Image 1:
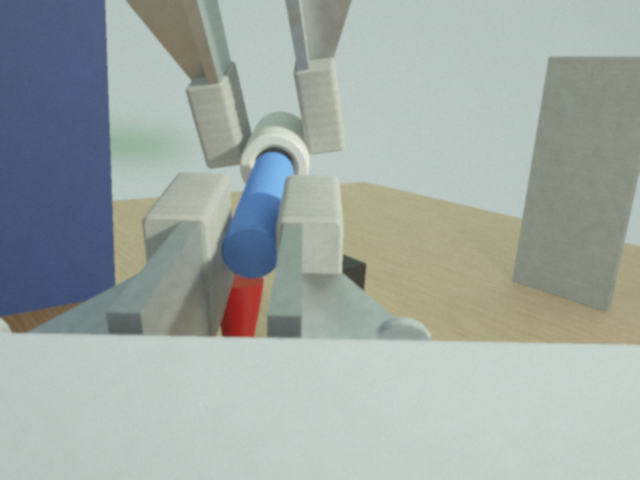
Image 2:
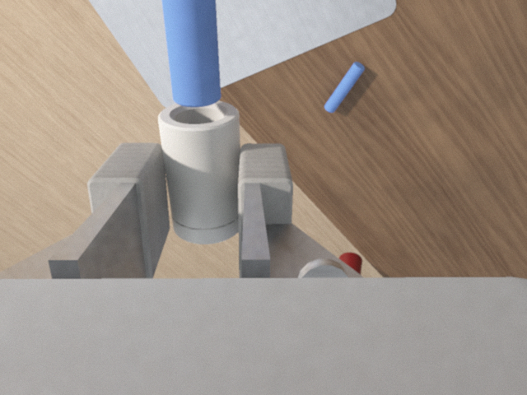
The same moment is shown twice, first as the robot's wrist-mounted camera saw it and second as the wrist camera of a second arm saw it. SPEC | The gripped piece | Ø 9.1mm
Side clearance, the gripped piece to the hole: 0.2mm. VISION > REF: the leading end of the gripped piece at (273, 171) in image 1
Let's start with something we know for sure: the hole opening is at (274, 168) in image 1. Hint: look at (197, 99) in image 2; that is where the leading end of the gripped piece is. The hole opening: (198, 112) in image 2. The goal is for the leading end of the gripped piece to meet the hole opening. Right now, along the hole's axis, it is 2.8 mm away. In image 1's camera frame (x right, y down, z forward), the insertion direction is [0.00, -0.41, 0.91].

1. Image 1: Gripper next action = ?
It's lined up and straight, so guide it straight in.
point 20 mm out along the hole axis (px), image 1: (266, 198)
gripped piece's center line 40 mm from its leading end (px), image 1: (252, 246)
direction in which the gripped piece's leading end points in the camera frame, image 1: [0.00, -0.41, 0.91]
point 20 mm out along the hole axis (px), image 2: (189, 3)
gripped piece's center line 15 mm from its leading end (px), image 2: (190, 16)
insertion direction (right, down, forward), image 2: [0.01, 0.85, 0.53]
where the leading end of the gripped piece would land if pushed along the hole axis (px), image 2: (198, 113)
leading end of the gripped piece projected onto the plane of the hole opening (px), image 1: (274, 168)
